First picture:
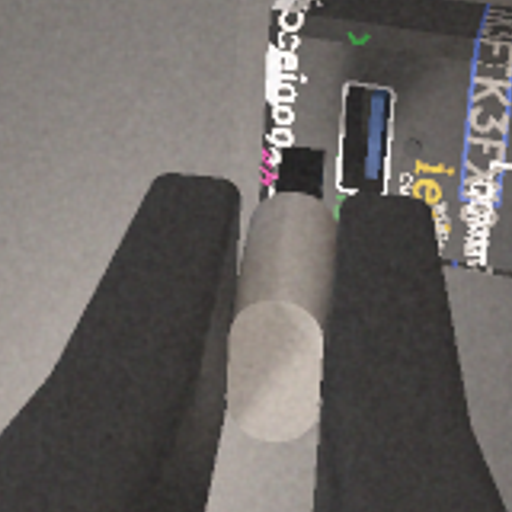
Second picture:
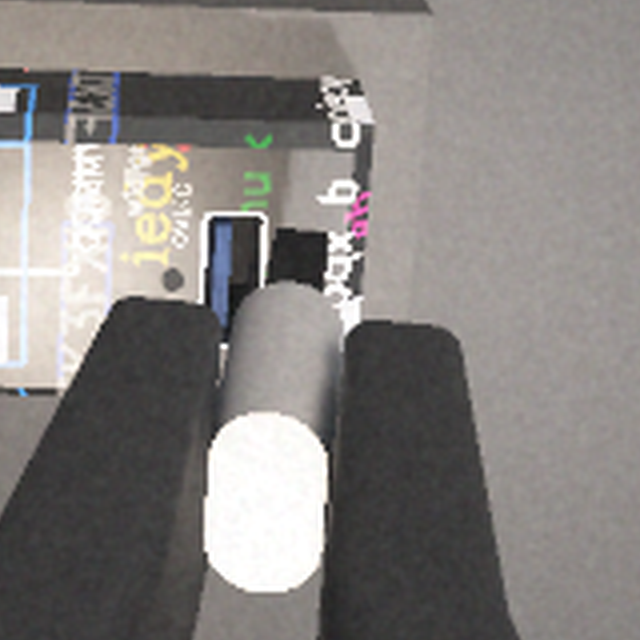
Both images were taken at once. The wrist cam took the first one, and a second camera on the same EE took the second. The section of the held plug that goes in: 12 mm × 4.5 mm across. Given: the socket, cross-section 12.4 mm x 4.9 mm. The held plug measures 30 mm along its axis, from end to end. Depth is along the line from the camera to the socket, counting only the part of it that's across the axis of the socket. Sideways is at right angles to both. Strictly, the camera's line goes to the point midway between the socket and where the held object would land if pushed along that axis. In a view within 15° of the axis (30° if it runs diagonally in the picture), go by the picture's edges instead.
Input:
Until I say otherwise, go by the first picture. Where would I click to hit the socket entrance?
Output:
(365, 140)
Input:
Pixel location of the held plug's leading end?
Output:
(300, 199)
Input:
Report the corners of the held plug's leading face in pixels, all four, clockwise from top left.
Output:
(282, 144), (326, 148), (318, 253), (275, 248)
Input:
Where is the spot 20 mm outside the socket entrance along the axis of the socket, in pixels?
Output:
(326, 227)
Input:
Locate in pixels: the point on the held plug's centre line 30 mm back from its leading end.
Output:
(274, 371)
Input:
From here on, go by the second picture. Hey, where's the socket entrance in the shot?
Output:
(231, 280)
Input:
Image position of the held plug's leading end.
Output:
(298, 295)
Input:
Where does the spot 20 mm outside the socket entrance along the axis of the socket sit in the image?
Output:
(244, 398)
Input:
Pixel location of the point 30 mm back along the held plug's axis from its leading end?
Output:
(265, 502)
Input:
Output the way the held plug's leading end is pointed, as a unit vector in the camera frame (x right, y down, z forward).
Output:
[0.10, -0.24, 0.96]
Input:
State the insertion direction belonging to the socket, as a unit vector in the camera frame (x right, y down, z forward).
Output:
[-0.06, -0.25, 0.97]
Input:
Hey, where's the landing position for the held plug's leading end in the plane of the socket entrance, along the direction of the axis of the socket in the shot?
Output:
(289, 246)
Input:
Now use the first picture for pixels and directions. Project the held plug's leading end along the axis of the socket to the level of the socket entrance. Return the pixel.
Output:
(319, 160)
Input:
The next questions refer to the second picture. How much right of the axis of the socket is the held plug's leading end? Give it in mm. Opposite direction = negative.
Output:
5
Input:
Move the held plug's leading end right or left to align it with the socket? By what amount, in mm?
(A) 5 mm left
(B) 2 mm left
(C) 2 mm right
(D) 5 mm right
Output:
A
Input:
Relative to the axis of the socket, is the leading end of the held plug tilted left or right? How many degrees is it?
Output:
Right, 9 degrees
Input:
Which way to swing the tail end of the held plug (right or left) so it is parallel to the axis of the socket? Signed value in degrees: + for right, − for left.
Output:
9
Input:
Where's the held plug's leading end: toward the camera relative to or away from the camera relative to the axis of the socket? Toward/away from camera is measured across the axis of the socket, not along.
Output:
Toward
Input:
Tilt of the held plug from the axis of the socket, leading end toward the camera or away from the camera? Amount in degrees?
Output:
Away, 1 degree
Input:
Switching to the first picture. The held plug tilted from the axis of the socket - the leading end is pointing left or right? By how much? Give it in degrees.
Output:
Left, 8 degrees
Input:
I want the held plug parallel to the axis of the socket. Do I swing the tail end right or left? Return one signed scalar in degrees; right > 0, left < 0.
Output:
-8
